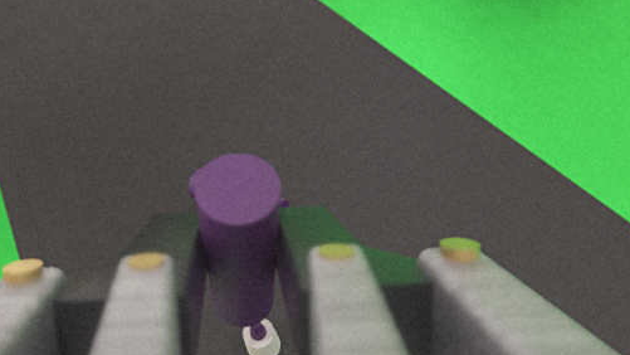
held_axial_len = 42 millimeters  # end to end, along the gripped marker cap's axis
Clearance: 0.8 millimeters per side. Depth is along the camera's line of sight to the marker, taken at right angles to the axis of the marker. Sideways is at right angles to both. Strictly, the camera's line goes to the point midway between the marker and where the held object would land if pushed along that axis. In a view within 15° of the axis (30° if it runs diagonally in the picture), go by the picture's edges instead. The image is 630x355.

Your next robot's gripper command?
Swing the gripped marker cap's top 8° left and 8° away from the camera, pivoting on its bottom. Then guide it straight on.
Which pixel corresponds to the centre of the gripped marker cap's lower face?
(243,298)
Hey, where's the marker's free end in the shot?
(254,323)
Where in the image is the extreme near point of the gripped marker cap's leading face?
(254,325)
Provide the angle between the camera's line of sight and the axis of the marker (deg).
27°
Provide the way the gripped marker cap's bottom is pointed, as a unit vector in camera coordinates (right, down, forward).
[0.03, 0.58, 0.81]
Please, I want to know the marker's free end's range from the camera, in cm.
12.9 cm
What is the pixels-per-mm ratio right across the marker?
4.3
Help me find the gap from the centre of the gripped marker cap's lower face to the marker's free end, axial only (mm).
12.9 mm
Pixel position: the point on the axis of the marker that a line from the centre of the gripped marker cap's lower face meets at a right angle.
(243,297)
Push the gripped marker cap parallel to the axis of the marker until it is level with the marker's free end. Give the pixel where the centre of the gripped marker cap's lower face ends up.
(254,323)
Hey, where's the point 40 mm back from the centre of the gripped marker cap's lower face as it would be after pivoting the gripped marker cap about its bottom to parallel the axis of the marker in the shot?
(193,181)
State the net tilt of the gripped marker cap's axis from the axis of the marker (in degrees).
11°
